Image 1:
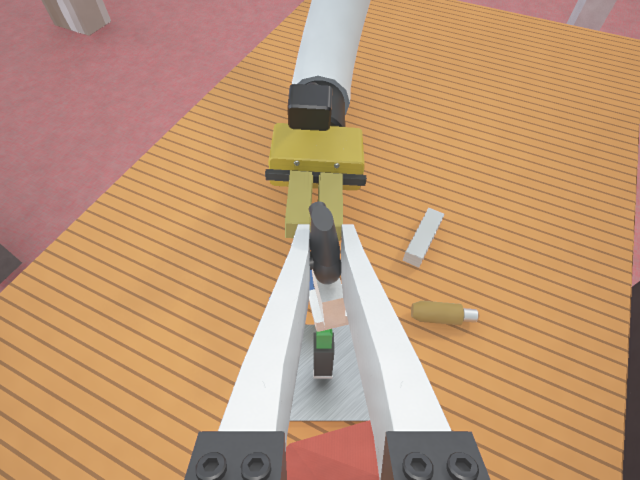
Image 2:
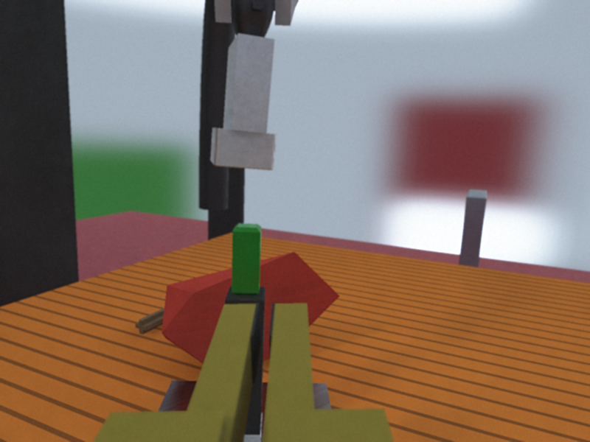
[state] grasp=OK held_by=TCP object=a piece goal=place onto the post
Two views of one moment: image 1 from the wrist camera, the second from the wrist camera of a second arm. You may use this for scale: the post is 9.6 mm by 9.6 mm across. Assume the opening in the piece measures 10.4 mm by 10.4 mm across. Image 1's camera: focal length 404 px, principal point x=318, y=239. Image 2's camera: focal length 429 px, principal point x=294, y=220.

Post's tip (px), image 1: x=324, y=327
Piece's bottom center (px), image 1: x=329, y=312
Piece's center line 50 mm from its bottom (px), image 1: x=326, y=264
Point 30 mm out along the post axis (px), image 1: x=325, y=305
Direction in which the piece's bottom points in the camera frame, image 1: [0.06, 0.58, 0.81]
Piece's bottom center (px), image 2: x=240, y=165
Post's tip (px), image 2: x=247, y=225
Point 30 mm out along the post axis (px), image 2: x=249, y=140
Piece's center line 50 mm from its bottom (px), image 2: x=252, y=11
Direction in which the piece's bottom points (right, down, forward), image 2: [-0.10, 0.98, 0.20]
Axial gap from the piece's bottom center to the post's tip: 21.2 mm
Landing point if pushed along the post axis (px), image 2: x=239, y=225
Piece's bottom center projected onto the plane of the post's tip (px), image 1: x=329, y=327

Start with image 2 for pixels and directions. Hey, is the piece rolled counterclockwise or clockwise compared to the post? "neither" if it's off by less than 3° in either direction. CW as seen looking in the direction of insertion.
Counterclockwise

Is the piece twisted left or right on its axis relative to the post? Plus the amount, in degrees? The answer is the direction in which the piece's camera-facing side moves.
Right, 13°

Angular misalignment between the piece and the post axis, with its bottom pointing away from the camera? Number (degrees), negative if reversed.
1

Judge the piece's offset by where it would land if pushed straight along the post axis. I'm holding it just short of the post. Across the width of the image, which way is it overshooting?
To the left.

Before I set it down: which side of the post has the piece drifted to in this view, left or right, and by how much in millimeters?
Left, 2.8 millimeters

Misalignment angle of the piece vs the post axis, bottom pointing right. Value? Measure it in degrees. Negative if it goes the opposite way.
-3

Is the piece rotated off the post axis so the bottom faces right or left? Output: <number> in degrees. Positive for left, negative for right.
3

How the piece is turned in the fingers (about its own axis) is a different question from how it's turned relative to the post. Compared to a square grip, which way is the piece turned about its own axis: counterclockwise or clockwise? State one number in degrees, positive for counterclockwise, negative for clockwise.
13

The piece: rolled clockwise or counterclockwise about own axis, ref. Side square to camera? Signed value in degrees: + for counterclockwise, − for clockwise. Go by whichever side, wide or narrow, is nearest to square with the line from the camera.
8
